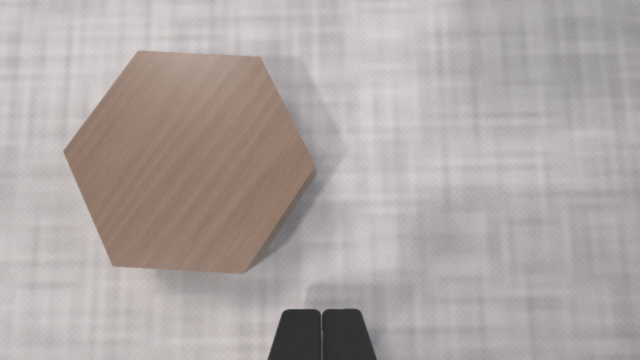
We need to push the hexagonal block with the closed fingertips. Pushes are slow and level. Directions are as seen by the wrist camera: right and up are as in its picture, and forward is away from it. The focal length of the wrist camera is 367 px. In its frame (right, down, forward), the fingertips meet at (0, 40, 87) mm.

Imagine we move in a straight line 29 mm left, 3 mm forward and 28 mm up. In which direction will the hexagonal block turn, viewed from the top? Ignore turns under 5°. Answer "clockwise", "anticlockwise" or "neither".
clockwise

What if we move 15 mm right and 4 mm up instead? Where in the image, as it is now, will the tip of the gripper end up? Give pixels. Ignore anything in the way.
(386, 331)
